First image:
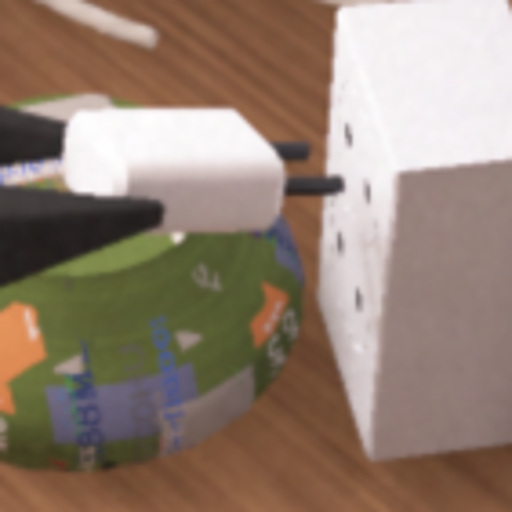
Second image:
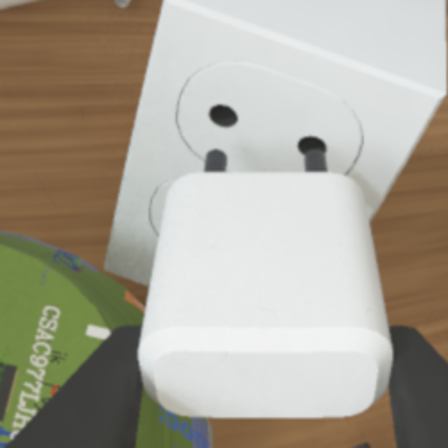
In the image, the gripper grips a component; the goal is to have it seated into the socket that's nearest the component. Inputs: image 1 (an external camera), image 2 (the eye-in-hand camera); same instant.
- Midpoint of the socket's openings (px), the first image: [357, 163]
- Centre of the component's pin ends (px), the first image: [325, 167]
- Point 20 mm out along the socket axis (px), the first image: [270, 172]
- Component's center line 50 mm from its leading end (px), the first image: [115, 172]
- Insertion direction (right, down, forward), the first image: [0.98, -0.12, 0.18]
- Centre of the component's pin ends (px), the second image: [265, 157]
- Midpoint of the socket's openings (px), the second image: [267, 131]
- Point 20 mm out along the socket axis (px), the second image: [247, 202]
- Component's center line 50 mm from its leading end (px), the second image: [265, 351]
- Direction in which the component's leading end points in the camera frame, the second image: [-0.02, -0.43, 0.90]
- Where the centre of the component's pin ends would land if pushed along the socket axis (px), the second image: [273, 131]
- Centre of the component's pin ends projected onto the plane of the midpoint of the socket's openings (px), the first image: [359, 164]
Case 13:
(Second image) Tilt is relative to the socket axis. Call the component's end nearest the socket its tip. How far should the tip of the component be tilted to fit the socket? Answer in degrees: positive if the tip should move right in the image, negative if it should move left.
+8°
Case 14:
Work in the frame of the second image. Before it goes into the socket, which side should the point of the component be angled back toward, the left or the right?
It should be angled back toward the right.
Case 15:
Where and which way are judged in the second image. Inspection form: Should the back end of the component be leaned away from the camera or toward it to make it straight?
The back end should be leaned 12° away from the camera.
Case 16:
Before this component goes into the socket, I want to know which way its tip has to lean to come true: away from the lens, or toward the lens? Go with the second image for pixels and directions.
Toward the lens
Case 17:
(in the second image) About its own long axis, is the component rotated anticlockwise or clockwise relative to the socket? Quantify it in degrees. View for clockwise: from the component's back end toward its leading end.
Anticlockwise, 17°
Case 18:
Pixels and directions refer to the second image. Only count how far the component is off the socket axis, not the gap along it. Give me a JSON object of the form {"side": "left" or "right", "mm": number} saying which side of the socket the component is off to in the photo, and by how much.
{"side": "right", "mm": 1.0}
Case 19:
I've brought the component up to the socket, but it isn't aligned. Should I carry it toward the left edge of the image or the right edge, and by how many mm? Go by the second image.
The left edge, 1.0 mm
